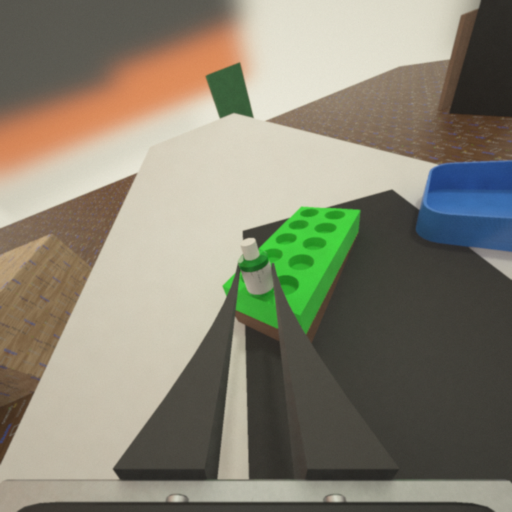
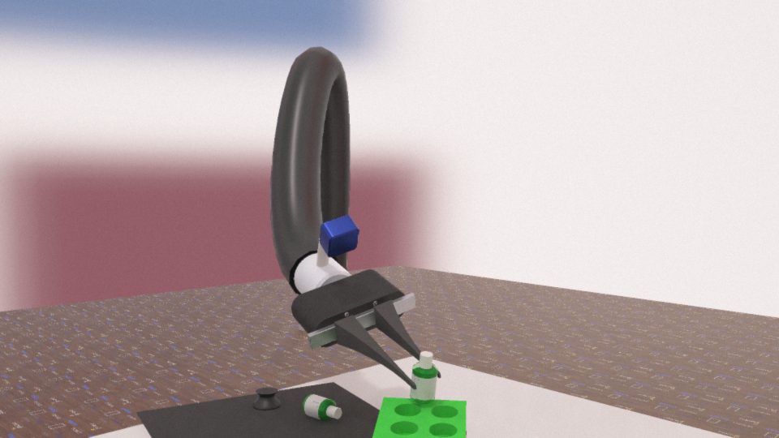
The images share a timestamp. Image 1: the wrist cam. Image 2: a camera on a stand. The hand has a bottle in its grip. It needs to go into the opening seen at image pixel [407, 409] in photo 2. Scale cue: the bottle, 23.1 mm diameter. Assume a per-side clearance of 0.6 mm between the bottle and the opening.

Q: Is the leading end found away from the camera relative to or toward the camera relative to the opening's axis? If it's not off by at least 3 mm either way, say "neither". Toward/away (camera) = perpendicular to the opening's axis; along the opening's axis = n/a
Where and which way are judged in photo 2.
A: away

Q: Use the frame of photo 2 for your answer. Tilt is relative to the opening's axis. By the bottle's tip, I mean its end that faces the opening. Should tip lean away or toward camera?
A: toward

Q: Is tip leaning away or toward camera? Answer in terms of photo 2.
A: away

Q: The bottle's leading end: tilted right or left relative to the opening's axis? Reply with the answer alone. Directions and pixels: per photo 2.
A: left

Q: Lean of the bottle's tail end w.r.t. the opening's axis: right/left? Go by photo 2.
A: right

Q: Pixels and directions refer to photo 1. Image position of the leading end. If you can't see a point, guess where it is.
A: (262, 289)

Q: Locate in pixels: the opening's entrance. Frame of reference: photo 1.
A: (284, 284)

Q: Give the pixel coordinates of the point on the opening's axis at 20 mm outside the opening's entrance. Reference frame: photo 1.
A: (281, 266)

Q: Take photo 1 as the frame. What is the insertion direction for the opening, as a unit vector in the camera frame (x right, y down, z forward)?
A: [0.20, 0.80, 0.57]

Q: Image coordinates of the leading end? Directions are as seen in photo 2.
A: (422, 398)

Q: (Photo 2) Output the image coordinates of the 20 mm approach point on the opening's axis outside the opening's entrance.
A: (407, 389)

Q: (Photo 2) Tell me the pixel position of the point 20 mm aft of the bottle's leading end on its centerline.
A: (424, 378)

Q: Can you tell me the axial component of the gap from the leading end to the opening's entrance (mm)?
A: 4

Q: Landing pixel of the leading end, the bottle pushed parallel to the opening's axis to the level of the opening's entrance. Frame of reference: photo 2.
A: (422, 402)

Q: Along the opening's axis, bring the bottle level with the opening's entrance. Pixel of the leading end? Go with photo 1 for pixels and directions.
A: (263, 292)
